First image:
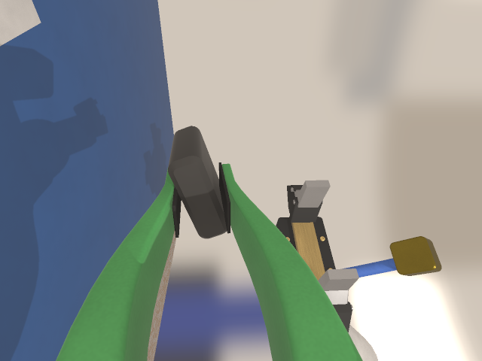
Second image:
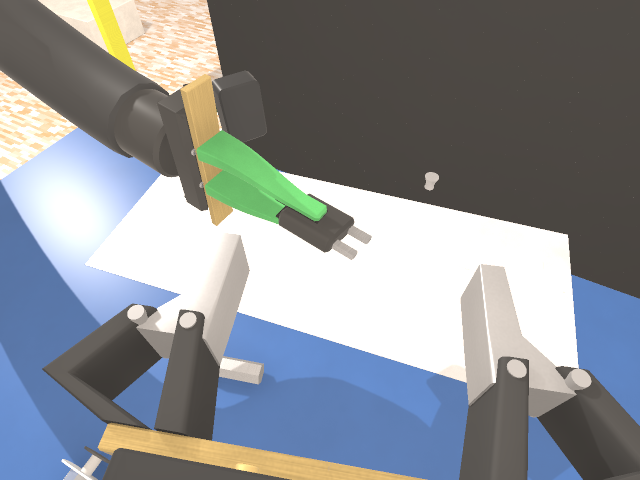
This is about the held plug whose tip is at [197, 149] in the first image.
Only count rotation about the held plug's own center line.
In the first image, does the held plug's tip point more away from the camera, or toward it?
Away
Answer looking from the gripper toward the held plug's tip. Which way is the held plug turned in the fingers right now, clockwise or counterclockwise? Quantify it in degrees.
Counterclockwise, 18°
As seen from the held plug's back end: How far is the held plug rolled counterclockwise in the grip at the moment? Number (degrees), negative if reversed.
18
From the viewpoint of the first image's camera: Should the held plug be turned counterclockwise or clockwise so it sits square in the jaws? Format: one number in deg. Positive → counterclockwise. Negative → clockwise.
-18
